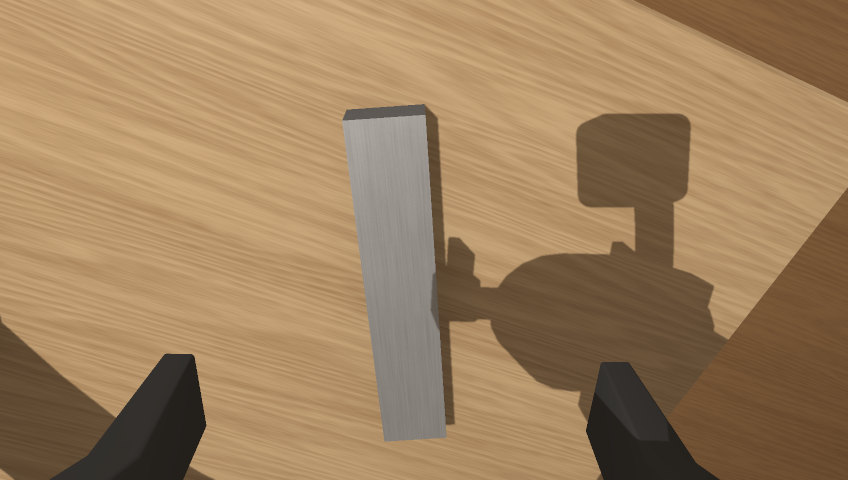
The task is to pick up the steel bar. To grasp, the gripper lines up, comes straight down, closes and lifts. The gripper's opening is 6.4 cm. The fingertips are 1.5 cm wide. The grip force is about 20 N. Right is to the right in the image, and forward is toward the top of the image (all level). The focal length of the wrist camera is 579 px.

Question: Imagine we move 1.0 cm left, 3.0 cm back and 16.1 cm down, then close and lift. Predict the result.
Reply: It swings in the fingers, since they grip too far from its center of mass.
